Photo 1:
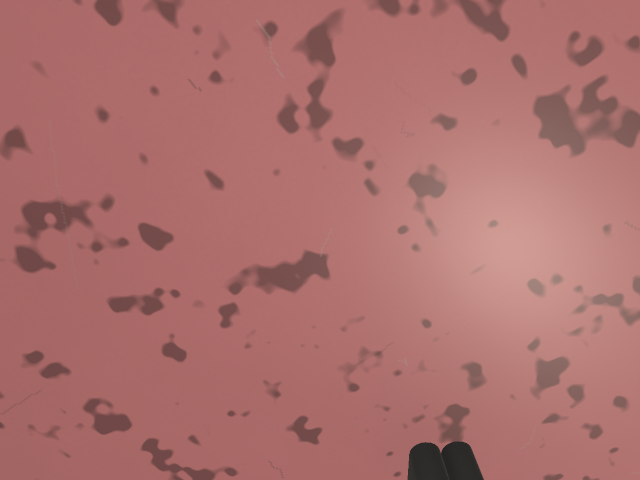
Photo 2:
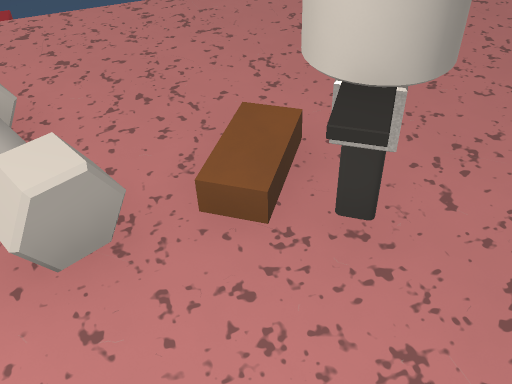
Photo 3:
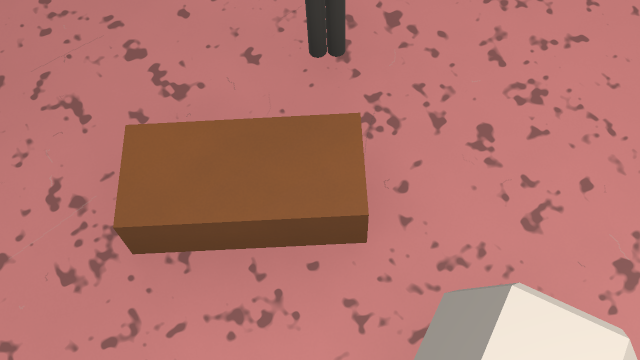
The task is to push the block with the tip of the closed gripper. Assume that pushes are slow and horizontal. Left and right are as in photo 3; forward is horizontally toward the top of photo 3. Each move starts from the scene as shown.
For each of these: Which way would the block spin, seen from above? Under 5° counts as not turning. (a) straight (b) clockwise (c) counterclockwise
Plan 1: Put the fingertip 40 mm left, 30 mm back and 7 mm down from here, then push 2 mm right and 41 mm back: c
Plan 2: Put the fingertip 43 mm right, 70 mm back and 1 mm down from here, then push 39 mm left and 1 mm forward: a
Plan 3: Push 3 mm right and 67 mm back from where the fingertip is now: b
